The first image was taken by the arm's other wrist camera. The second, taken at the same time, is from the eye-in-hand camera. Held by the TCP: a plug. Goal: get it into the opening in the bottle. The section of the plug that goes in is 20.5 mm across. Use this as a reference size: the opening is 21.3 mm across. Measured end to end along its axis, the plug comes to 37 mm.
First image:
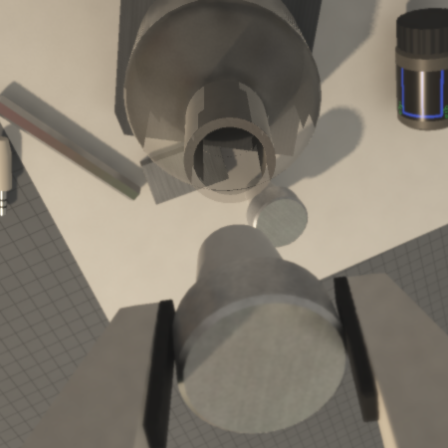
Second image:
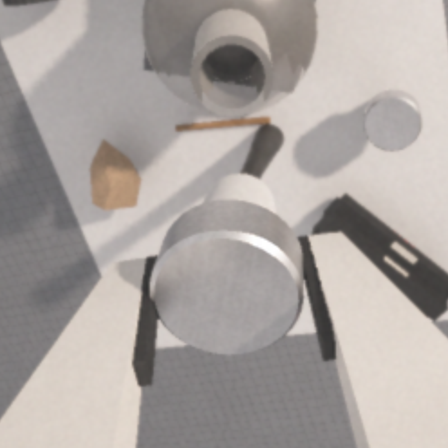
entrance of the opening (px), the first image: (230, 161)
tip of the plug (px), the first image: (236, 258)
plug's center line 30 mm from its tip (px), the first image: (259, 346)
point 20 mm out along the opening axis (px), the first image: (232, 190)
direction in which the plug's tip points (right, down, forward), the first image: [-0.21, -0.51, 0.83]
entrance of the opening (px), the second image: (232, 77)
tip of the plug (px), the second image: (240, 204)
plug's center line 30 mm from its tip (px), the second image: (229, 278)
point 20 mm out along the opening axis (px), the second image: (233, 98)
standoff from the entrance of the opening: 70.5 mm
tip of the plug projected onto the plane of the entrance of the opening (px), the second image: (235, 100)
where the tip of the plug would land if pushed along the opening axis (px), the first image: (225, 136)
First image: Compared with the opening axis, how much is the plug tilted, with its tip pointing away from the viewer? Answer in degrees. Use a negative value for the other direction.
-0.6
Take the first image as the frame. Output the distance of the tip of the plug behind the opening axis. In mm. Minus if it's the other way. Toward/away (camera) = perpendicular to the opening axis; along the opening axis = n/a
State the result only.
-7.9
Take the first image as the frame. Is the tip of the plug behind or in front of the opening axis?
in front
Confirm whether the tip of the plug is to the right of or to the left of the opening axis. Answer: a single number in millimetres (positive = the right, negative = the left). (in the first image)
-0.6
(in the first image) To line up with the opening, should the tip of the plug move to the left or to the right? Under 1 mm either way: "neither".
neither
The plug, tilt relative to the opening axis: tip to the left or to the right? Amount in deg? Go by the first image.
left, 5.1°
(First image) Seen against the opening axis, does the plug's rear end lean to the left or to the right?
right
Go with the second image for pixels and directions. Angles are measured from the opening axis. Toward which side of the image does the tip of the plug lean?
Right
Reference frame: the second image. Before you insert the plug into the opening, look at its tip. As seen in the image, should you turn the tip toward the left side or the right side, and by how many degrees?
The left side, 5.1 degrees
